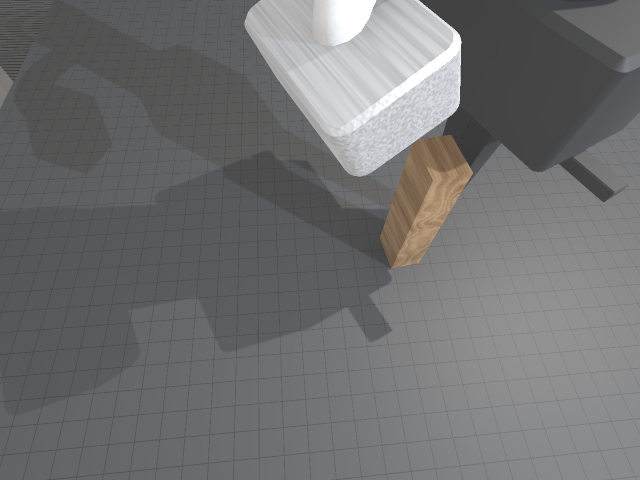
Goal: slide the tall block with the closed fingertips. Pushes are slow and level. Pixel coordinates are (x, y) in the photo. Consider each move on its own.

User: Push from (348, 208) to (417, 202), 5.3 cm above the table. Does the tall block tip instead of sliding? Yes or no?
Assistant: Yes

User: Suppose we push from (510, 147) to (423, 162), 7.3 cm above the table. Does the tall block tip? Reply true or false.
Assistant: true
